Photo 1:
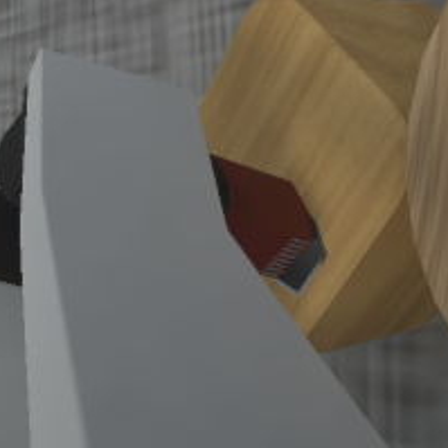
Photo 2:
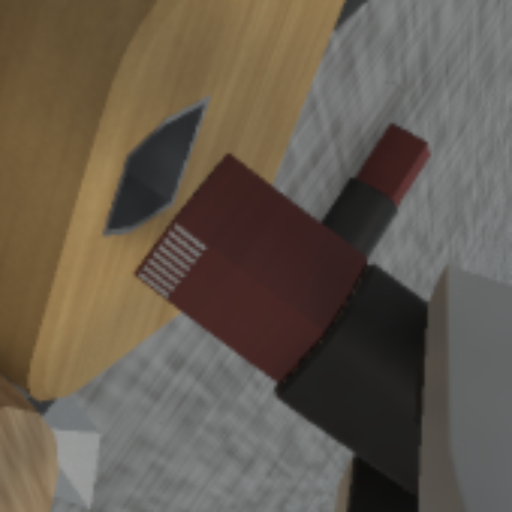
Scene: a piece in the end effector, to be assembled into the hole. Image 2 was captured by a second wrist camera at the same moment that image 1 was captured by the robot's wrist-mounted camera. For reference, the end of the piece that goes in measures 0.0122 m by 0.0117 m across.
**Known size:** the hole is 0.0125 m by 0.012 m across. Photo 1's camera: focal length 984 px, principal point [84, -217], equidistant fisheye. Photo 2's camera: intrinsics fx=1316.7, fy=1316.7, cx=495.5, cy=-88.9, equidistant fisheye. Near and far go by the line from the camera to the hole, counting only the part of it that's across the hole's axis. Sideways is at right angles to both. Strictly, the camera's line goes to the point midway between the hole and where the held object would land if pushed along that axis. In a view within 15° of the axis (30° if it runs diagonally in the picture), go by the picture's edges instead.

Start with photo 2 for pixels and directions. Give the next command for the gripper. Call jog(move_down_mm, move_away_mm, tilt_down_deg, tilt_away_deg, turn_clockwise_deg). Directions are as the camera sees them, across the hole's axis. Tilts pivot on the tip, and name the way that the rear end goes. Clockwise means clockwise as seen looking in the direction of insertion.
jog(-2.5, -2.2, -5, -17, -1)
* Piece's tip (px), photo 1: [281, 234]
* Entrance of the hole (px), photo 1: [291, 247]
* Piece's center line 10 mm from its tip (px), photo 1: [233, 219]
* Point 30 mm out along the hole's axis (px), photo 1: [129, 266]
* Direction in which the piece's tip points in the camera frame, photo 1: [0.81, 0.46, 0.36]
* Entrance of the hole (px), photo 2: [154, 172]
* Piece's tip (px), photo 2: [176, 217]
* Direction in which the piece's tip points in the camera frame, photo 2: [-0.79, -0.61, -0.02]
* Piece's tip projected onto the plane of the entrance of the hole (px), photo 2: [146, 198]
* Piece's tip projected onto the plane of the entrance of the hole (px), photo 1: [299, 231]
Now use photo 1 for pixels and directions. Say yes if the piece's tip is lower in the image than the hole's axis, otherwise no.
No
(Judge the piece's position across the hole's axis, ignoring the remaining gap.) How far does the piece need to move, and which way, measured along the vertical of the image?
2 mm toward the bottom
